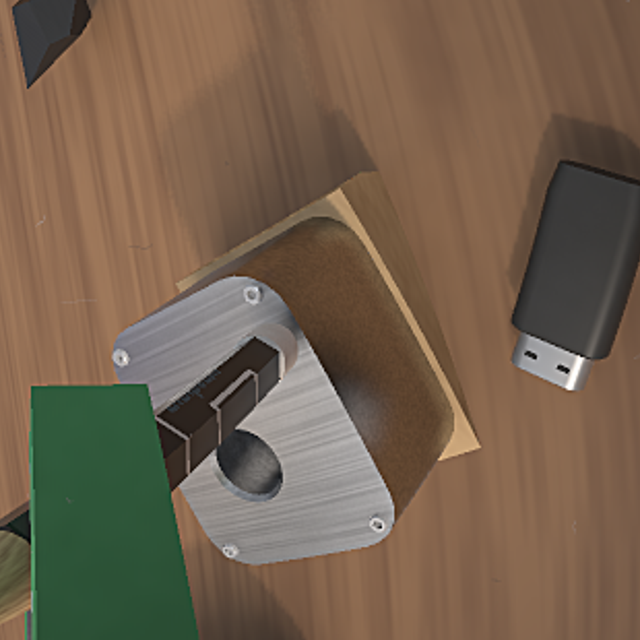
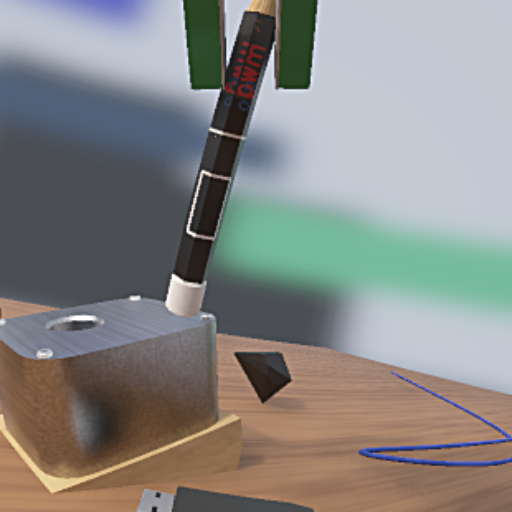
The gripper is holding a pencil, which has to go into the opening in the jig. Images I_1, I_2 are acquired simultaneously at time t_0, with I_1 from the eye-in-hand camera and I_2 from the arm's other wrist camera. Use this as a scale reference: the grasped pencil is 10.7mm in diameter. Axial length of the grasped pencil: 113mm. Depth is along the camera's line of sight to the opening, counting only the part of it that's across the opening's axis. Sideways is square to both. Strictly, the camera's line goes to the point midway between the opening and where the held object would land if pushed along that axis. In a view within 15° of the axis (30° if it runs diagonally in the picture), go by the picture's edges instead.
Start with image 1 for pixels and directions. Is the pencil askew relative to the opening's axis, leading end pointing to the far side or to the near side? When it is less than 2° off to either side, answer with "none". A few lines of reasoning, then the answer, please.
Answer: Leading end at (273, 348)
50 mm back along its center line: (169, 442)
If it were straight, that would be at (100, 489)
The difference has a component of 67.5 px to the near side
At about 4.13 px/mm, that's 67.5 / 4.13 = 16.3 mm
Its tail end leans asin(16.3 / 50) = 19° that way, so its leading end points to the far side
Final answer: far side

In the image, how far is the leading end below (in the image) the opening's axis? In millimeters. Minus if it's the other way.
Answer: -14.0

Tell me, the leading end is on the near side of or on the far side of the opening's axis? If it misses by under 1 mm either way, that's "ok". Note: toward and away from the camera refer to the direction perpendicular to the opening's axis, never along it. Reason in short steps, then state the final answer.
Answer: Image 1: leading end at (273, 348), opening at (244, 465)
Image 2: leading end at (182, 310), opening at (74, 323)
Let g be the gap along the axis, d the offset away from image 1's camera, and s the offset downward in image 1
s ≈ -14.0 mm
In image 1 it looks -19.3 mm out along the axis: 0.75 g + 0.67 d + 0.03 s = -19.3
In image 2 it looks 1.0 mm out along the axis: 0.97 g + 0.18 d - 0.16 s = 1.0
Solving: g = 5.0 mm, d = -33.8 mm
Final answer: near side
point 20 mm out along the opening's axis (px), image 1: (191, 515)
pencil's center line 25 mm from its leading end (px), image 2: (201, 233)
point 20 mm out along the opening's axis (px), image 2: (69, 262)
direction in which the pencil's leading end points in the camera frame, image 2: [-0.28, 0.90, 0.33]
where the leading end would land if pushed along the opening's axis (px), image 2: (182, 325)
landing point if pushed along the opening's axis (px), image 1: (285, 337)
